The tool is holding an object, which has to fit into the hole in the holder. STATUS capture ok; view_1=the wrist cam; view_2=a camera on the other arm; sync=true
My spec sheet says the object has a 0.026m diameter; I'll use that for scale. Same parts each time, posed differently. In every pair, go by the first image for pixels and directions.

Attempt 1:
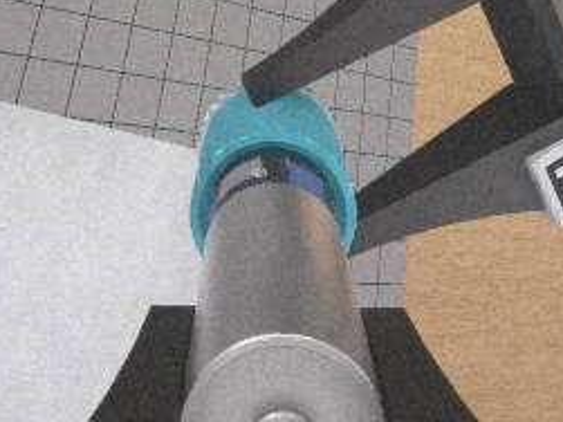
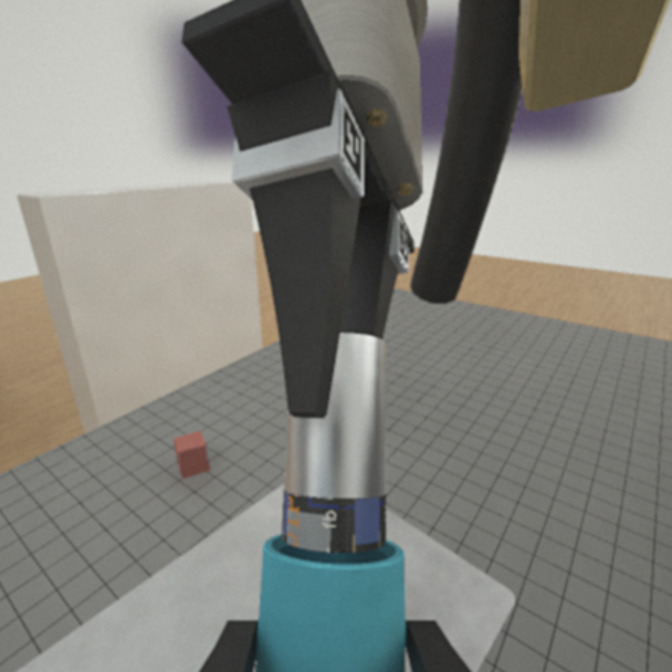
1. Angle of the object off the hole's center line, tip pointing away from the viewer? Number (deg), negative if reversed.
0
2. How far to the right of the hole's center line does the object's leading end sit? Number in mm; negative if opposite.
-0.1
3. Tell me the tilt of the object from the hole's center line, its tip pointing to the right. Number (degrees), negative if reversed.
0
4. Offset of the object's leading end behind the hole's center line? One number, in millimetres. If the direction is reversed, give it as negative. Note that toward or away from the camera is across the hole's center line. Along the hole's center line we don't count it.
0.0
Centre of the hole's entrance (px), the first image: [272, 215]
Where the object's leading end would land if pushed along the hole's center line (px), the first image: [272, 215]

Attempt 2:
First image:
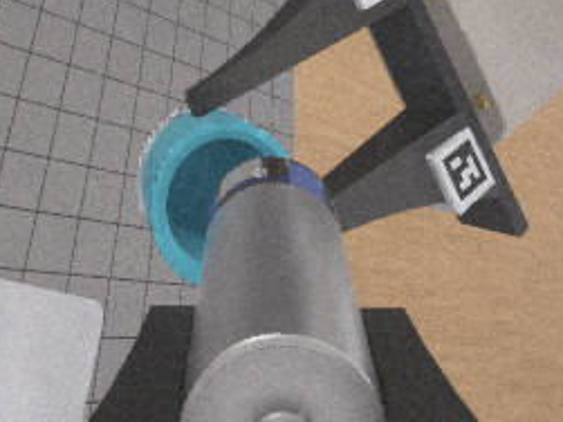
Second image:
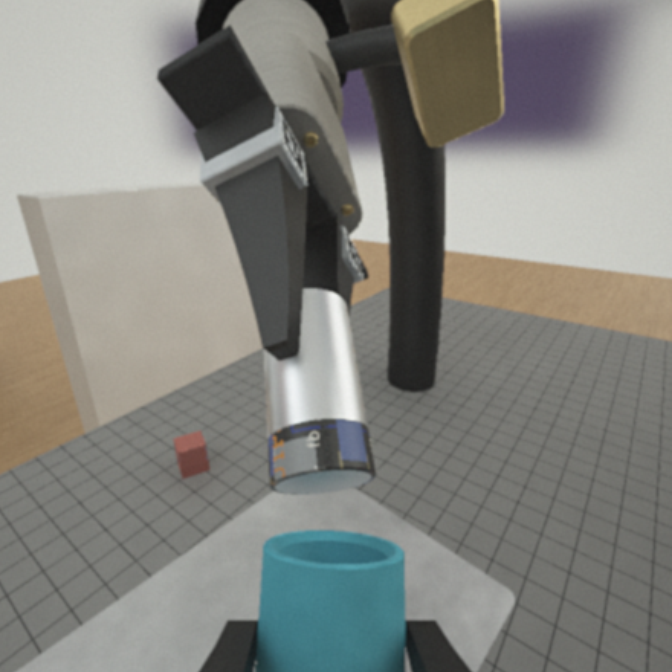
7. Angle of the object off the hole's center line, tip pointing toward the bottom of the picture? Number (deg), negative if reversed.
-15
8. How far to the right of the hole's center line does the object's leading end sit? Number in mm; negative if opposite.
6.8
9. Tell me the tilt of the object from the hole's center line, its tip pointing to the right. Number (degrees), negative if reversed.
13
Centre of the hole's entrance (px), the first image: [226, 202]
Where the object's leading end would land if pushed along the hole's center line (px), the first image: [255, 201]
